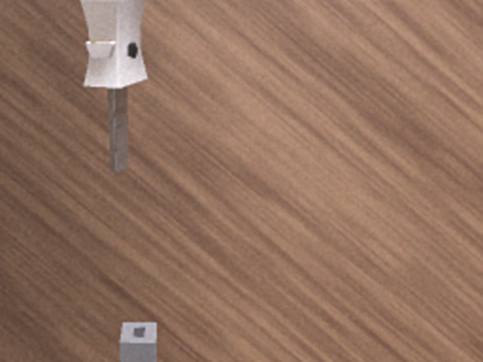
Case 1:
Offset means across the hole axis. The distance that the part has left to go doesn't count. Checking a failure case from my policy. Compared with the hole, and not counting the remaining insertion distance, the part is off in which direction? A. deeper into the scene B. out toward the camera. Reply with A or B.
A
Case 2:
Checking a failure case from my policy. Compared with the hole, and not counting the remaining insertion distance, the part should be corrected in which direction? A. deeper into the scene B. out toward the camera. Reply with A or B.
B
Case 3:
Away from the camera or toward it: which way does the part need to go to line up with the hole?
toward
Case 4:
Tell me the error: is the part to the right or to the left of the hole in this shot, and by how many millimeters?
To the left, 3.2 millimeters
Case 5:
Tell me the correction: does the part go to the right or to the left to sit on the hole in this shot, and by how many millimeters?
To the right, 3.2 millimeters
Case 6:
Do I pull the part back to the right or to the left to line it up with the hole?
right
